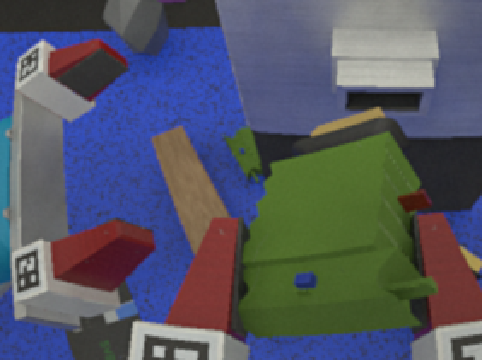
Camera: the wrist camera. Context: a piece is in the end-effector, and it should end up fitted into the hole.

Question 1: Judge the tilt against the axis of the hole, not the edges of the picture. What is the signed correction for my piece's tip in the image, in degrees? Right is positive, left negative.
-5°
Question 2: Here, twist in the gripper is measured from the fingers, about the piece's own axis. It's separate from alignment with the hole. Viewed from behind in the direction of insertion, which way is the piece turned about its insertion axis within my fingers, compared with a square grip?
Anticlockwise
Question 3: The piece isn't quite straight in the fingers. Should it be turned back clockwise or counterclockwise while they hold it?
It should be turned back clockwise, 28 degrees.
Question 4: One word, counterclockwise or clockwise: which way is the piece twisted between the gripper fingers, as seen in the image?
counterclockwise
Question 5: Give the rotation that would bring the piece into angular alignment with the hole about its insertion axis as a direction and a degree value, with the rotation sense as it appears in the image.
clockwise 30 deg
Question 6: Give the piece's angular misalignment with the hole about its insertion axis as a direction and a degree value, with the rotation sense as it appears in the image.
anticlockwise 30 deg
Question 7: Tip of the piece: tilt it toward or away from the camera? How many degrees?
Toward, 19°
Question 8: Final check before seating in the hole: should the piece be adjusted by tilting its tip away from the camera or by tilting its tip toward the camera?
It should be adjusted by tilting its tip 19° toward the camera.
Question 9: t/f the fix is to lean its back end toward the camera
false
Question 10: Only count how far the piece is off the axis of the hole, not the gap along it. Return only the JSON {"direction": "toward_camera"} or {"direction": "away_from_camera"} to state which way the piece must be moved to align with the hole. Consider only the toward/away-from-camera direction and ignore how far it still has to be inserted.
{"direction": "away_from_camera"}
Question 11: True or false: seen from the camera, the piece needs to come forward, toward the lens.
False
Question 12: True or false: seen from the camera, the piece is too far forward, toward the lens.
True
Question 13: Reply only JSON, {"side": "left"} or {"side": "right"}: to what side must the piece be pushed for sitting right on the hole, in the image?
{"side": "right"}
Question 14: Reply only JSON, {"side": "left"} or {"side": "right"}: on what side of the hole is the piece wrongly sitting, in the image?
{"side": "left"}
